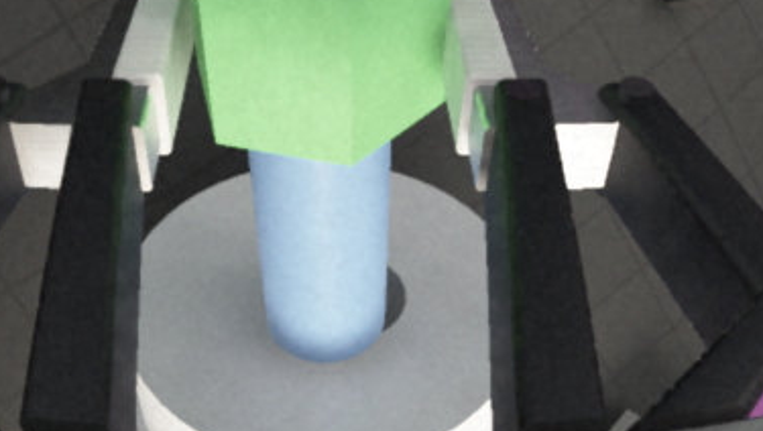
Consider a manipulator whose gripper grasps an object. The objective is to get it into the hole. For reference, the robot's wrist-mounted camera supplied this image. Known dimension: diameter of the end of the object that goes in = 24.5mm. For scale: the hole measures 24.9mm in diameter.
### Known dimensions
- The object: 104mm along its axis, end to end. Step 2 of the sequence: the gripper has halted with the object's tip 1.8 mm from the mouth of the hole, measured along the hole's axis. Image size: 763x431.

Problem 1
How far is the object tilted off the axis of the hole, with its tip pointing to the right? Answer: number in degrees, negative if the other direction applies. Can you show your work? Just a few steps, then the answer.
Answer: Tip at [325, 315]
50 mm back along its center line: [318, 135]
If it were straight, that would be at [327, 129]
The difference has a component of 8.8 px to the left
At about 5.86 px/mm, that's 8.8 / 5.86 = 1.5 mm
Its back end leans asin(1.5 / 50) = 2° that way, so its tip points to the right
So: 2

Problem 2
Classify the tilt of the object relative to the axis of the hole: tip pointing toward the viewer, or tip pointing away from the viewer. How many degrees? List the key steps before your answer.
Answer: Tip at [325, 315]
50 mm back along its center line: [318, 135]
If it were straight, that would be at [327, 129]
The difference has a component of 5.6 px toward the viewer
At about 3.63 px/mm, that's 5.6 / 3.63 = 1.5 mm
Its back end leans asin(1.5 / 50) = 2° that way, so its tip points away from the viewer
So: 2° away

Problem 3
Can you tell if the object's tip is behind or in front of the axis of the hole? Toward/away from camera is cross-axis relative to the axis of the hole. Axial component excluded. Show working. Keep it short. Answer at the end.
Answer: Tip at [325, 315], hole at [348, 295]
Gap along the axis ≈ 1.8 mm
Pushed straight in, it lands at [325, 320]
Its miss has a component of 26.1 px toward the viewer
Scale that way ≈ 3.53 px/mm
Offset = 26.1 / 3.53 = 7.4 mm
So: in front

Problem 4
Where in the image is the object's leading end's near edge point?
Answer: [323, 362]

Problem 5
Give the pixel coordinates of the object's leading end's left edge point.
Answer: [267, 314]

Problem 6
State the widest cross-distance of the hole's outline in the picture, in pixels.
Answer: 115

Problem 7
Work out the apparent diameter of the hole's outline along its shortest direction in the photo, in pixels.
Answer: 85

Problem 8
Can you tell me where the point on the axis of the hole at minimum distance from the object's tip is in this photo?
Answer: [348, 289]

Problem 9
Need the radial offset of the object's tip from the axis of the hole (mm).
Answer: 8.7
